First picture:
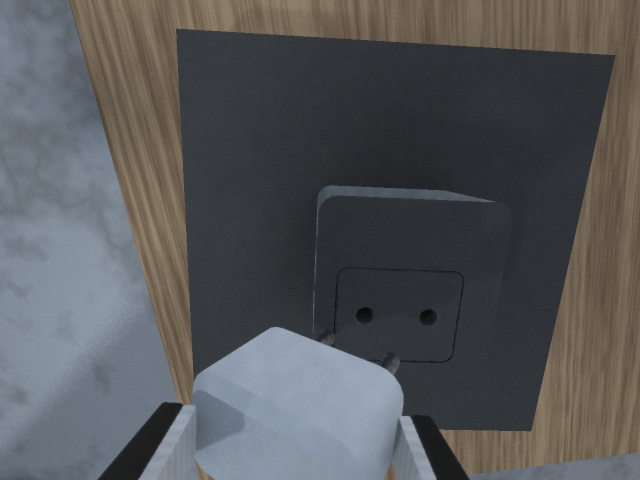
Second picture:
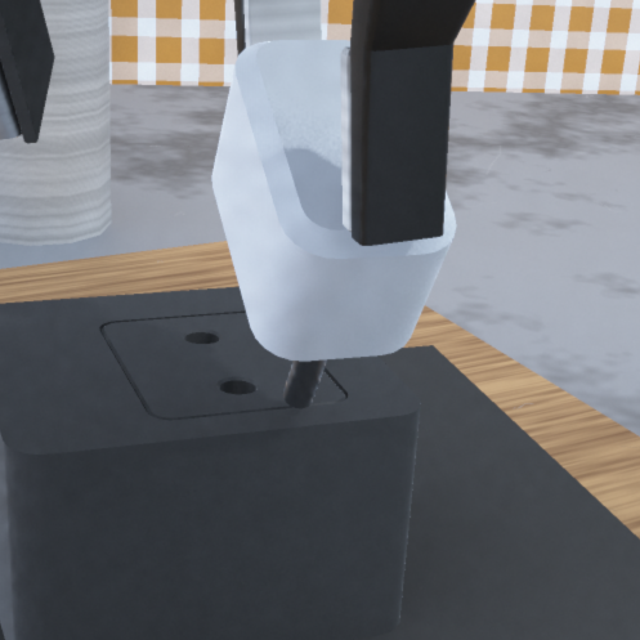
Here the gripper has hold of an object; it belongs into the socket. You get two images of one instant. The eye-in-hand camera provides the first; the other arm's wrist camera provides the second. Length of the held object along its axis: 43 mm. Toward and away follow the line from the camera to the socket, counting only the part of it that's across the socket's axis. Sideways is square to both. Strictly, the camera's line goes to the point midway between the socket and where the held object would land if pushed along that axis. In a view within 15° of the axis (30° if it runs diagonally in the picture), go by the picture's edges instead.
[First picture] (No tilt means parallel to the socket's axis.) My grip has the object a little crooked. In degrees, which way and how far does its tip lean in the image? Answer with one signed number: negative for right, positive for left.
-28°

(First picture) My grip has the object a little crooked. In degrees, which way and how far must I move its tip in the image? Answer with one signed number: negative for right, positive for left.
28°

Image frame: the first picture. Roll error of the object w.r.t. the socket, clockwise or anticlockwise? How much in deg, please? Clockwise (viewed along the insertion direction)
2° clockwise

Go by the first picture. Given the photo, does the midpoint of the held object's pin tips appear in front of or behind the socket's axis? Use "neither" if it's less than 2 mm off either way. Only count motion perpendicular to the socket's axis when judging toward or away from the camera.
neither

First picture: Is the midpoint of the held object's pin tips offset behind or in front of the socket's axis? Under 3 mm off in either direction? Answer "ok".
ok

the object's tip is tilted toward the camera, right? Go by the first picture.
no
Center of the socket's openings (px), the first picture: (396, 317)
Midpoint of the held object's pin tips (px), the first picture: (359, 347)
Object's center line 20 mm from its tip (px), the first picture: (323, 387)
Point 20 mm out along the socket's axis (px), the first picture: (418, 357)
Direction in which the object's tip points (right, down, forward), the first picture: [0.49, -0.15, 0.86]
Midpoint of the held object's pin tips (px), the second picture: (282, 343)
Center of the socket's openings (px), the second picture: (219, 360)
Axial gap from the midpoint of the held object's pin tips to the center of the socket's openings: 7.0 mm
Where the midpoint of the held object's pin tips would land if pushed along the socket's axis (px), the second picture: (280, 388)
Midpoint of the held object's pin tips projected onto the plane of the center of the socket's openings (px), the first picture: (356, 333)
